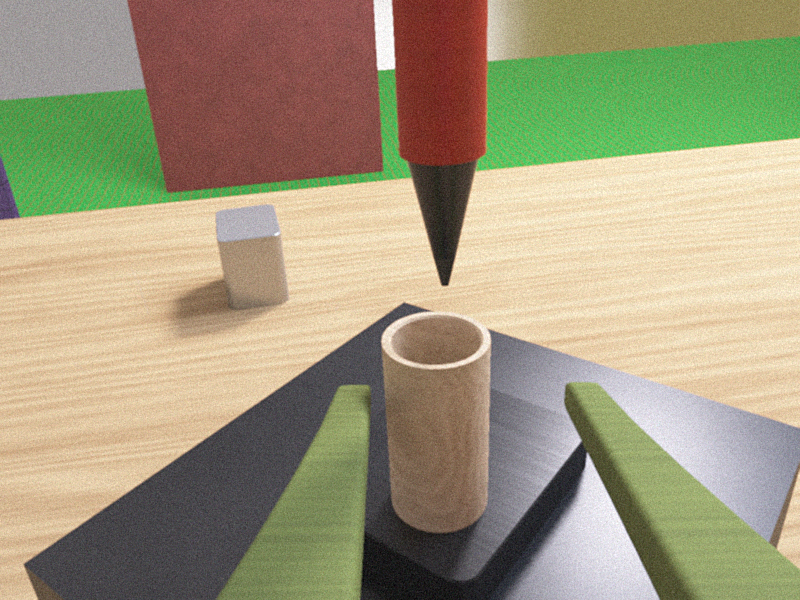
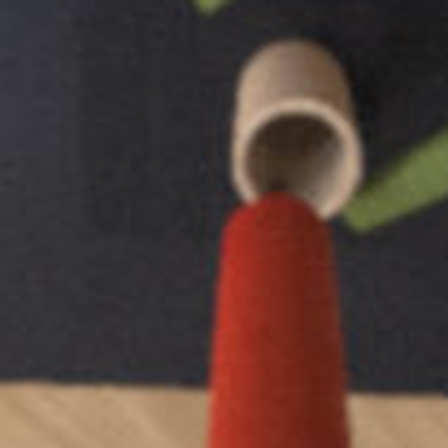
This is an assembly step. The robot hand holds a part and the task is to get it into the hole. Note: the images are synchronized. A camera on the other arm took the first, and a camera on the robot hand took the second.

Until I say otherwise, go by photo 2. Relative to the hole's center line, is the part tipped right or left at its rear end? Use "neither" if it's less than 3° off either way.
neither
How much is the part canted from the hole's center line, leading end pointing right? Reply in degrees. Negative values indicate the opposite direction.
0
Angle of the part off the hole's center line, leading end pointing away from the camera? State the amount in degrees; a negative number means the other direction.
0
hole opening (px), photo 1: (435, 338)
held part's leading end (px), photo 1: (444, 284)
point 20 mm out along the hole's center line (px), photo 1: (433, 244)
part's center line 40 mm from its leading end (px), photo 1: (440, 68)
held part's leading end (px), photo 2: (277, 183)
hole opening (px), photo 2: (297, 164)
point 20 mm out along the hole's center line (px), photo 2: (299, 205)
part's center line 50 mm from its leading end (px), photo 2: (278, 318)
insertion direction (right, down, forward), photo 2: [0.00, -0.56, 0.83]
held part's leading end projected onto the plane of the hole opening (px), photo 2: (276, 163)
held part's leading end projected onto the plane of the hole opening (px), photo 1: (445, 330)
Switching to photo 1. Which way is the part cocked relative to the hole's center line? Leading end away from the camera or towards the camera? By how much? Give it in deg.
0°
